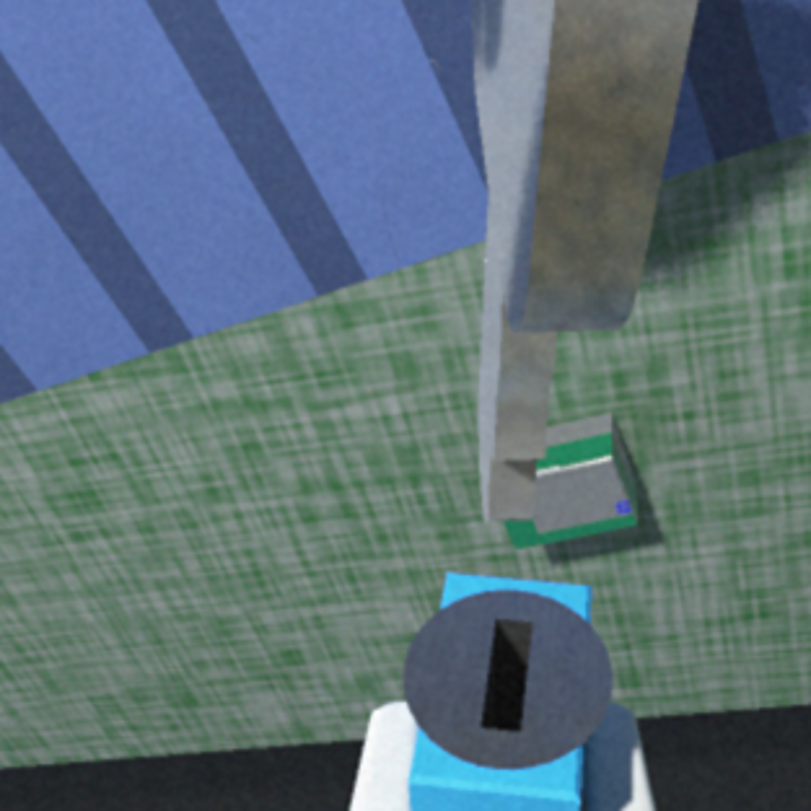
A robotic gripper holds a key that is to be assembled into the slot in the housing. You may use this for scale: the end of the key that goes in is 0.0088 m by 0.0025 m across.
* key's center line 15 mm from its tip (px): (519, 319)
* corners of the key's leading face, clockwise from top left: (480, 484), (522, 482), (527, 520), (484, 522)
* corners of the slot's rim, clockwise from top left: (495, 619), (532, 622), (521, 732), (480, 728)
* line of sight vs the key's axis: 35°
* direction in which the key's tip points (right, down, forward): [-0.05, 0.65, 0.76]
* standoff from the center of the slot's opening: 18.9 mm
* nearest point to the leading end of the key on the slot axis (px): (512, 485)
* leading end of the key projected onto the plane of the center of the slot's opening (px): (500, 689)
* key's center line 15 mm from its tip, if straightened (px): (507, 288)
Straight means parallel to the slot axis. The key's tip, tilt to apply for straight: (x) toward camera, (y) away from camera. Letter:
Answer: x
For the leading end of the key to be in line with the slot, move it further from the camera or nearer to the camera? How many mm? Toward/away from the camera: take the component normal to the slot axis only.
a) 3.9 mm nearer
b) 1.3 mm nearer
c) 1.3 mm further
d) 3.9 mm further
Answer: c
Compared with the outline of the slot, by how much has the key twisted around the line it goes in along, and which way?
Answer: Anticlockwise, 12°.
